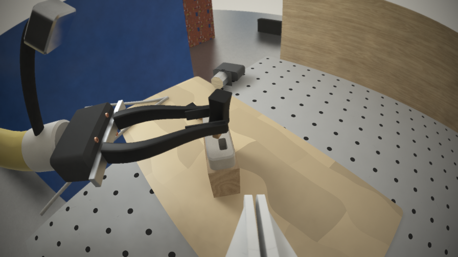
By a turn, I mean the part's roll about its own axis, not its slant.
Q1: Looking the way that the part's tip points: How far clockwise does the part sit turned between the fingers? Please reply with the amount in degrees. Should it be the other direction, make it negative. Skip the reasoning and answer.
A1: 32

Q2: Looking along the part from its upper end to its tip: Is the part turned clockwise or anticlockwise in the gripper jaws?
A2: clockwise
